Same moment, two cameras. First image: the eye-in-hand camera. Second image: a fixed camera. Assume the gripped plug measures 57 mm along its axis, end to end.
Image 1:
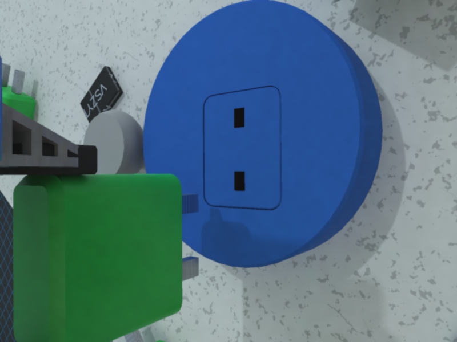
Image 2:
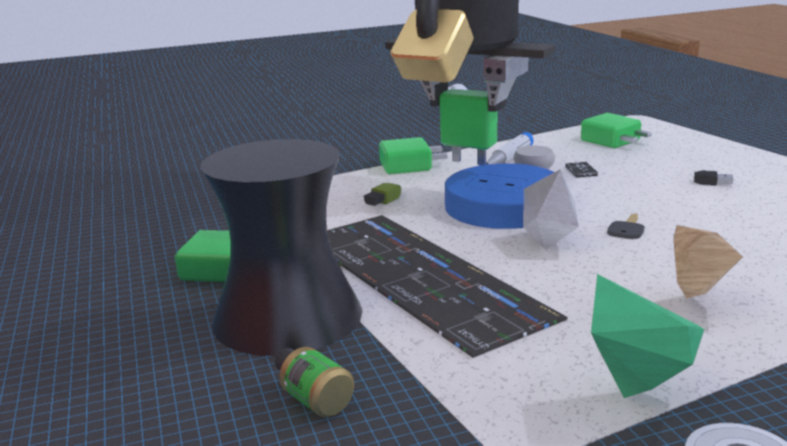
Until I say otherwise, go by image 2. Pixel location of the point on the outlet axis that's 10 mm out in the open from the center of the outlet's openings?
[496, 170]
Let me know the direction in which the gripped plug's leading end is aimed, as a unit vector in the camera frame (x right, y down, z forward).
[0.05, 0.92, 0.38]
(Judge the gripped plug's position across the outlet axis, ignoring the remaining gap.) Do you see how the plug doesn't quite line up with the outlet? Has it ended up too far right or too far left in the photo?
It's ended up too far left.
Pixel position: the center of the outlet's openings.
[496, 182]
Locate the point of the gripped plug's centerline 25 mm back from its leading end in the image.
[468, 132]
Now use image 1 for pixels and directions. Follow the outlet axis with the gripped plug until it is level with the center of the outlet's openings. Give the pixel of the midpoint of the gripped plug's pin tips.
[209, 231]
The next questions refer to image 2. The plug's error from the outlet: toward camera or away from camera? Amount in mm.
Away from camera, 24.5 mm.
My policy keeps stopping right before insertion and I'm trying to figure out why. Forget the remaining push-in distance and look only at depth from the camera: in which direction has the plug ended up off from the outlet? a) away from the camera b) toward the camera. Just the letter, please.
a
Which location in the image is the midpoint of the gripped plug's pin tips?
[469, 163]
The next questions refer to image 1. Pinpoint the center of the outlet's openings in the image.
[239, 149]
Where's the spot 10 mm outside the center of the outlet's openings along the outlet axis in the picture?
[221, 148]
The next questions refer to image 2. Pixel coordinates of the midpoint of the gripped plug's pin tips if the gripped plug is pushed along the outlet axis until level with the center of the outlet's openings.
[469, 172]
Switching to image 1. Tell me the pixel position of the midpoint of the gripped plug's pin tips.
[195, 234]
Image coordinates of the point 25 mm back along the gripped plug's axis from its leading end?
[139, 245]
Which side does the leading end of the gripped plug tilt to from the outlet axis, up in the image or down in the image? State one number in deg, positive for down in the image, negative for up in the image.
0.0
